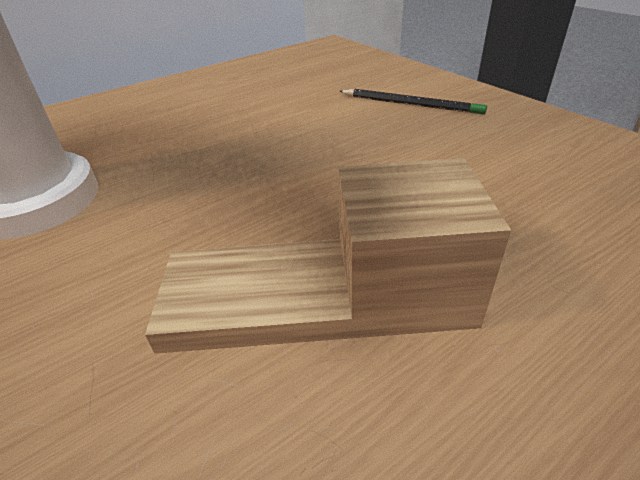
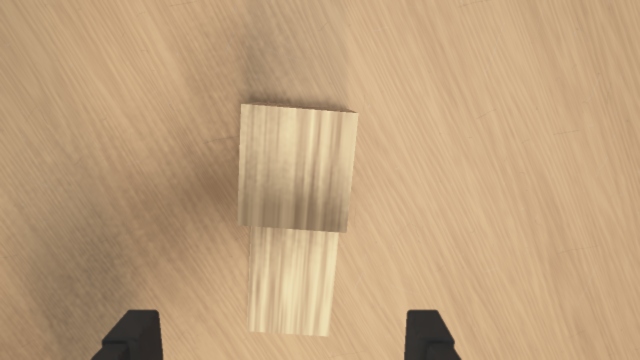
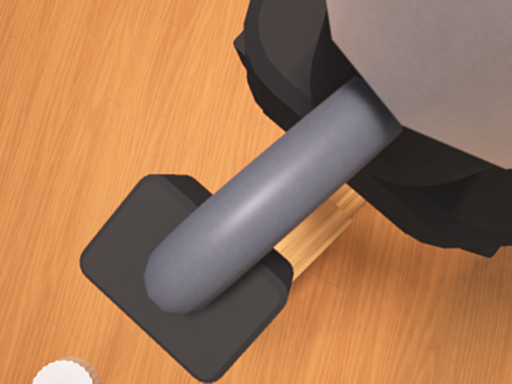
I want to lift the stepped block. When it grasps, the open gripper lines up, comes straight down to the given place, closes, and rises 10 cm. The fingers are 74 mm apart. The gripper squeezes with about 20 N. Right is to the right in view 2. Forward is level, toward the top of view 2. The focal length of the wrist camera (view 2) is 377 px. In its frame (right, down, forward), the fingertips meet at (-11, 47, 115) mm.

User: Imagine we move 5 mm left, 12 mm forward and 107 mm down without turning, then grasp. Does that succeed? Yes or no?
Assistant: Yes

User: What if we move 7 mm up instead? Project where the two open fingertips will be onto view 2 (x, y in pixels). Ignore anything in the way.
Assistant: (153, 349) and (409, 349)

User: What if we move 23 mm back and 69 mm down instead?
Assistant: (222, 289) and (371, 289)

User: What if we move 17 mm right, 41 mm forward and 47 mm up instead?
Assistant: (127, 289) and (593, 289)

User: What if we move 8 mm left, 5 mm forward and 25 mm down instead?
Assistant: (166, 280) and (369, 280)

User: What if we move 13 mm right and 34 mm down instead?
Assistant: (229, 282) and (417, 282)

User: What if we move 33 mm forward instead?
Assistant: (151, 233) and (410, 233)
